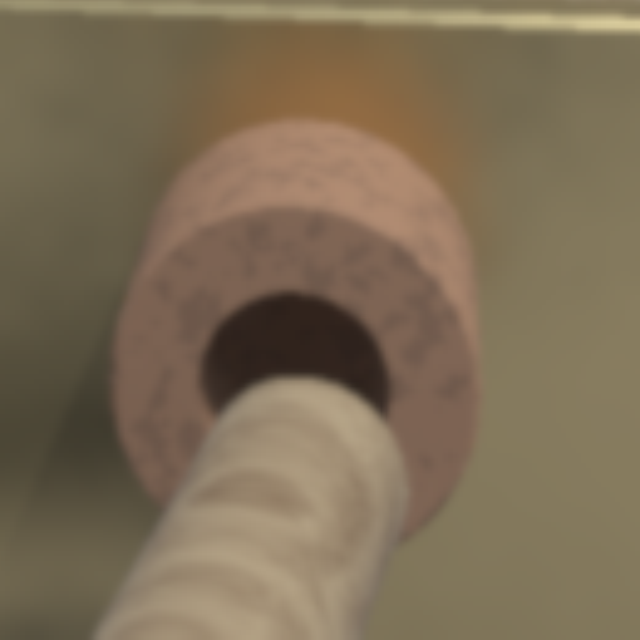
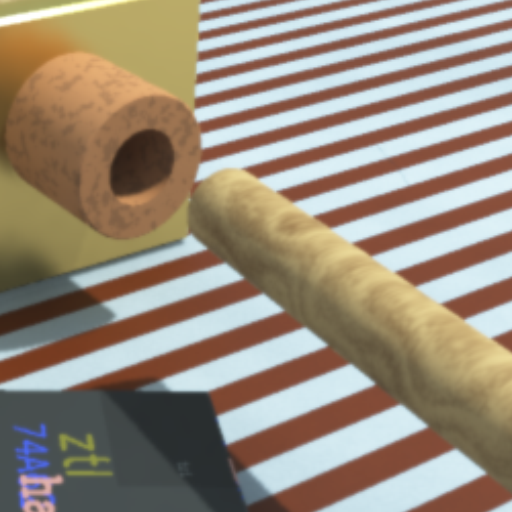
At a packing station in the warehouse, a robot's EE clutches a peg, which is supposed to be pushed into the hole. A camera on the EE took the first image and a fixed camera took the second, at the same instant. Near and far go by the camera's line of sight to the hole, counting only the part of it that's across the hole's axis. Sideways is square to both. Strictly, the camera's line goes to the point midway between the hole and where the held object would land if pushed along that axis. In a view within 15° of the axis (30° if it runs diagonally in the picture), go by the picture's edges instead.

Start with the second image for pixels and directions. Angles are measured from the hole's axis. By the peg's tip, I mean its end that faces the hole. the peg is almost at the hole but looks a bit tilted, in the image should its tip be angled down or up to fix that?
its tip should be angled down.

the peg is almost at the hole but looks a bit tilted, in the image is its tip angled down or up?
its tip is angled up.

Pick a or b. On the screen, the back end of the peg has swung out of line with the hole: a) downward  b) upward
a

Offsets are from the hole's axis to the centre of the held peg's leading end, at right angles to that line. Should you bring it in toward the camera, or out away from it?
In toward the camera

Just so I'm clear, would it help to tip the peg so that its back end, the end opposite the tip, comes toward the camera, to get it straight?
No

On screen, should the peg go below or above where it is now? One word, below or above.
below

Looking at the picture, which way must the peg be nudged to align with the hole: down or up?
Down

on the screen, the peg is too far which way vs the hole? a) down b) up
b
